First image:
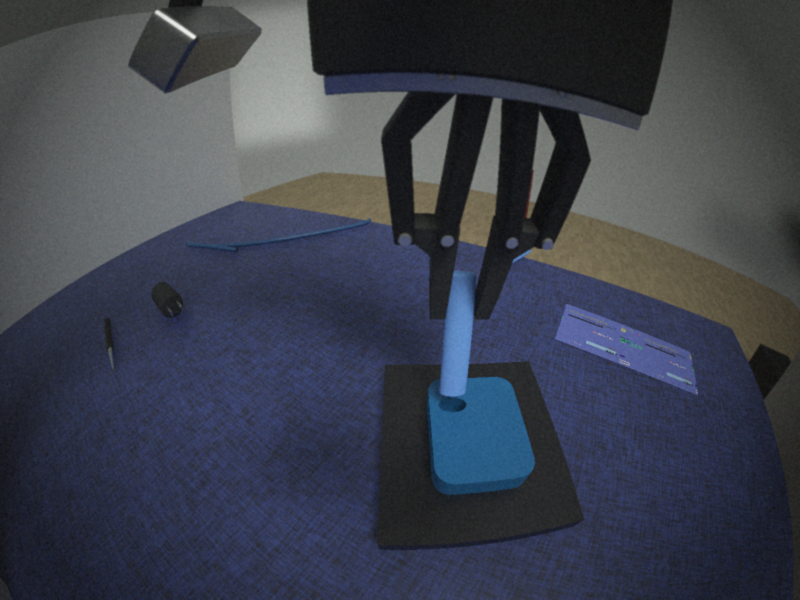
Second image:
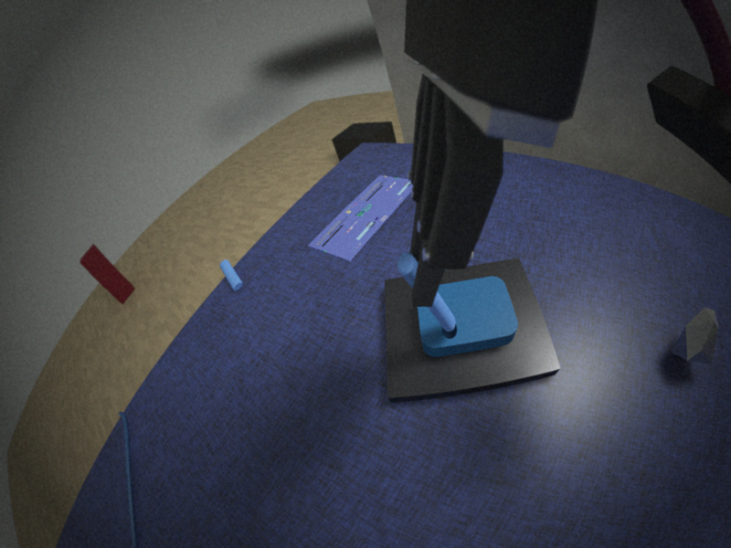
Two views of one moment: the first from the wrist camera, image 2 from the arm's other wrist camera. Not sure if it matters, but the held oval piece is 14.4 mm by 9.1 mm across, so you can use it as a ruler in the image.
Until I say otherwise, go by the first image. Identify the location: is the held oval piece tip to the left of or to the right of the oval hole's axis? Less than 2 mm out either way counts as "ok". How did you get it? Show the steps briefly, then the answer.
Tip at (452, 393), oval hole at (452, 404)
Gap along the axis ≈ 10.6 mm
Pushed straight in, it lands at (450, 404)
Its miss has a component of 2.4 px to the left
Scale that way ≈ 1.75 px/mm
Offset = 2.4 / 1.75 = 1.4 mm
=> ok
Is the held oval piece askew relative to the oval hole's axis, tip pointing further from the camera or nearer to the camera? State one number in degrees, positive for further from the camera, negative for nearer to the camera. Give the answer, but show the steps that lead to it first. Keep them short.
Tip at (452, 393)
50 mm back along its center line: (459, 305)
If it were straight, that would be at (465, 320)
The difference has a component of 18.5 px further from the camera
At about 1.26 px/mm, that's 18.5 / 1.26 = 14.7 mm
Its tail end leans asin(14.7 / 50) = 17° that way, so its tip points nearer to the camera
=> -17
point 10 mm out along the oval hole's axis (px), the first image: (454, 393)
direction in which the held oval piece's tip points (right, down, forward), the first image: [-0.01, 0.96, 0.28]
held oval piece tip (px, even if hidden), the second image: (449, 322)
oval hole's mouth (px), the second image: (449, 328)
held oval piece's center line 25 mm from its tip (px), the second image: (435, 303)
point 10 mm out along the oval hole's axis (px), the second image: (448, 321)
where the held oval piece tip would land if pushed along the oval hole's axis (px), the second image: (449, 330)
